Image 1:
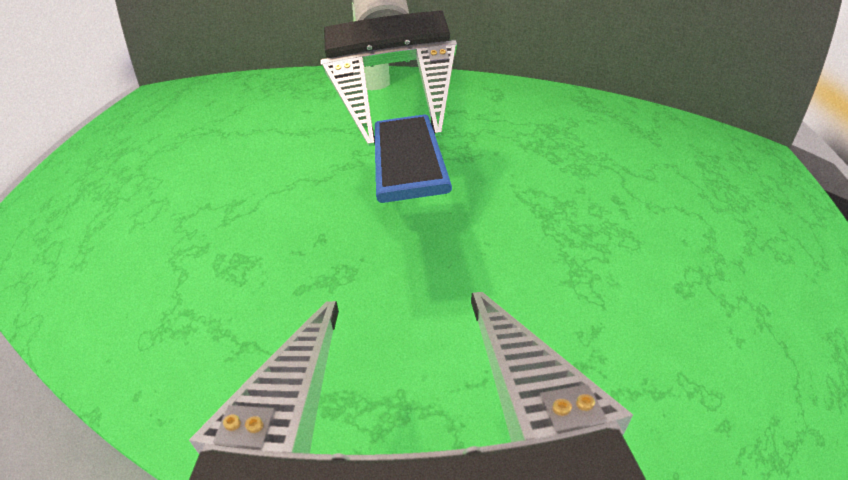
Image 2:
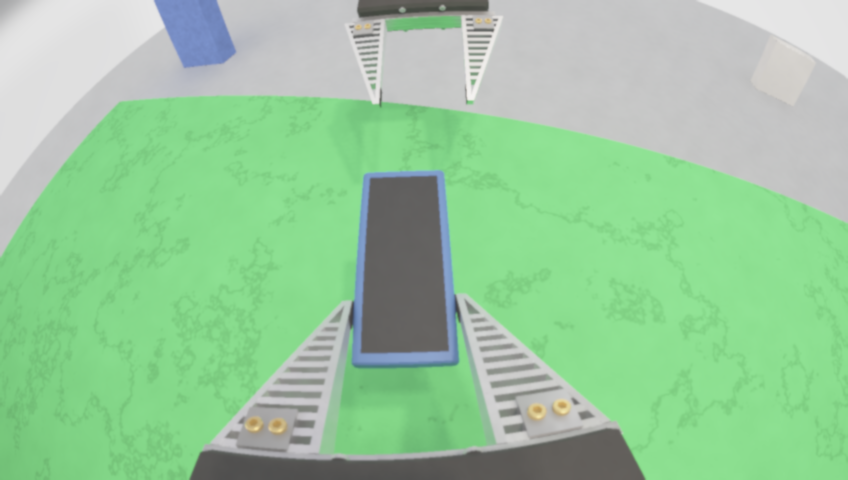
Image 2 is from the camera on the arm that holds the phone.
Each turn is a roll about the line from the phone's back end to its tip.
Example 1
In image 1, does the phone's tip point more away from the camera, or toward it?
toward
